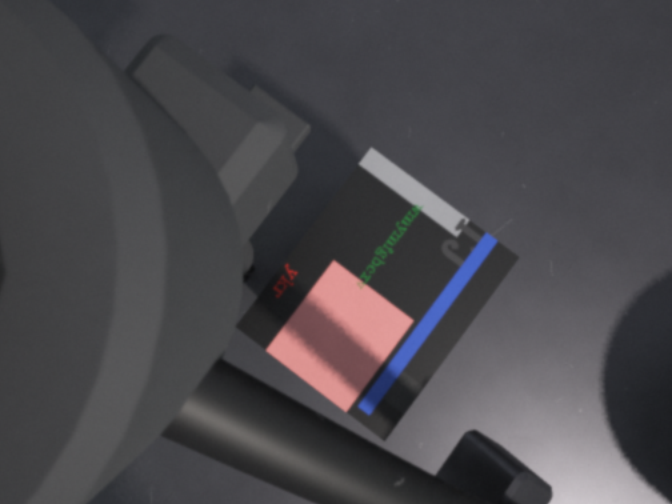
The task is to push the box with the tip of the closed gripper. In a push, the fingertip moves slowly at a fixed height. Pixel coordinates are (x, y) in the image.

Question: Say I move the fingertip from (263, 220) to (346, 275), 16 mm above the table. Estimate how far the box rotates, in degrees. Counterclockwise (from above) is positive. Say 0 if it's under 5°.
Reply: 0
